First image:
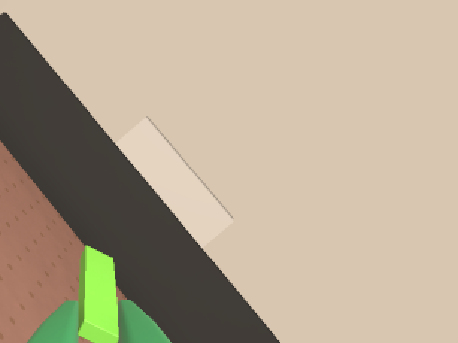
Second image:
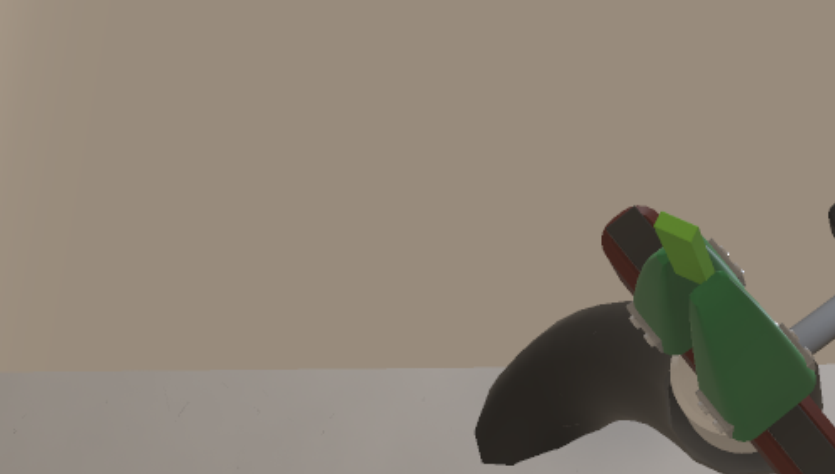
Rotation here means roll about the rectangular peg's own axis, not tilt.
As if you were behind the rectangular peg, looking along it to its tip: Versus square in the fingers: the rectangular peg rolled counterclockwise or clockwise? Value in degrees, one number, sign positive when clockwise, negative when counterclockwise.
27

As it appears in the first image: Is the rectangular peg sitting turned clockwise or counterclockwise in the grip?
Clockwise

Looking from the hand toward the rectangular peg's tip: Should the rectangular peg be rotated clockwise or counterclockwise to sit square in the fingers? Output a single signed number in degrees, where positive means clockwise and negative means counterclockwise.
-27

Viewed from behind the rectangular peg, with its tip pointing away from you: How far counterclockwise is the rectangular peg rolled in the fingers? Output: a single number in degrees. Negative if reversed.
-27

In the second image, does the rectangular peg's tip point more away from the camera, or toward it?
Toward
